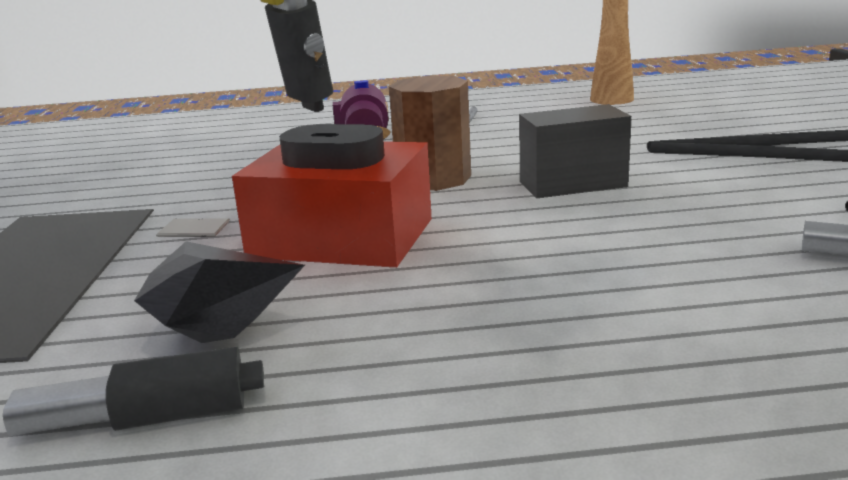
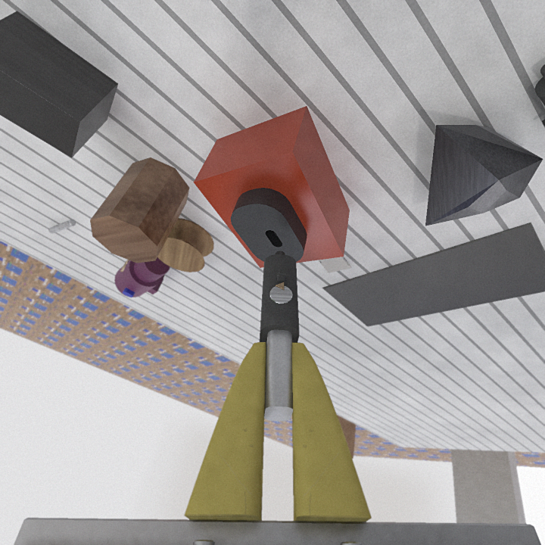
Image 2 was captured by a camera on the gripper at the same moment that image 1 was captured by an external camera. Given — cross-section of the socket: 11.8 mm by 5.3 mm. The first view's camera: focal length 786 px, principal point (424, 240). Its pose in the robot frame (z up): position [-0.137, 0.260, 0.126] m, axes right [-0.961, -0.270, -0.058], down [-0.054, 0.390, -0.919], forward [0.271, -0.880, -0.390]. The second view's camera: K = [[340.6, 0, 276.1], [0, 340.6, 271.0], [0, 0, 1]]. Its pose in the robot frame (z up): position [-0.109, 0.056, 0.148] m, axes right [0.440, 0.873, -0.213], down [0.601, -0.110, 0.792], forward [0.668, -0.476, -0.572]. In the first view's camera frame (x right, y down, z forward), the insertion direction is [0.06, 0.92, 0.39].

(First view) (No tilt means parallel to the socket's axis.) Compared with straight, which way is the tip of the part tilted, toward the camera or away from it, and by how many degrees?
Away from the camera, 11°

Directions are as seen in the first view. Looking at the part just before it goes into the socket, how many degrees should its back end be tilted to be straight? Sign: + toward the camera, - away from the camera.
-11°

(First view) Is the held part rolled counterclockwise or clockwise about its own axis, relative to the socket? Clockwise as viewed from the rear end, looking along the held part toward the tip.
Clockwise

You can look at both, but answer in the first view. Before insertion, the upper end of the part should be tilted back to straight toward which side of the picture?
Right

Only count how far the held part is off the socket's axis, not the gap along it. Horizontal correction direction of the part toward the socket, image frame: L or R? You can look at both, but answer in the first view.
R

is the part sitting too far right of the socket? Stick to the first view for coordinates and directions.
no

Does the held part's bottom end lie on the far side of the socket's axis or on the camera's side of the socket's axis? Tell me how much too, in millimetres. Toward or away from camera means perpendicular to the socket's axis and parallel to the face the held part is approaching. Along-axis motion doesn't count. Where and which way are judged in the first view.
4.3 mm to the camera's side

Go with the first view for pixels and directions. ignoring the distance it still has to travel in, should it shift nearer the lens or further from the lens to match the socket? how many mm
further from the lens, 4.3 mm
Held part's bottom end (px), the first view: (313, 107)
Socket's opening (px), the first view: (324, 134)
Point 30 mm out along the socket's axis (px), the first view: (316, 58)
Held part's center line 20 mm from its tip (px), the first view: (302, 58)
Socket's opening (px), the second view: (273, 238)
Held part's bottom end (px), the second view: (279, 259)
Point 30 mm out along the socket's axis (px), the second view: (258, 291)
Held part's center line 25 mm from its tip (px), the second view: (279, 305)
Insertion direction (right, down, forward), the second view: [0.21, -0.79, 0.57]
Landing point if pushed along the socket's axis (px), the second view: (285, 238)
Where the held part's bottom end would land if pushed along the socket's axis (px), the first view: (316, 138)

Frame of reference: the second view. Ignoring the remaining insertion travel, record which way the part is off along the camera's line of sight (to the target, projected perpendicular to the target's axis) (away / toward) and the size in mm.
Toward, 2.1 mm

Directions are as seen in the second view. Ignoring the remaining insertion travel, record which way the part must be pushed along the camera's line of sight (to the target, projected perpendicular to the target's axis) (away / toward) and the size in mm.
Away, 2.1 mm

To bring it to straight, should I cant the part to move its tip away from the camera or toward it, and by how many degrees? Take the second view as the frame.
Tip toward the camera, 7°
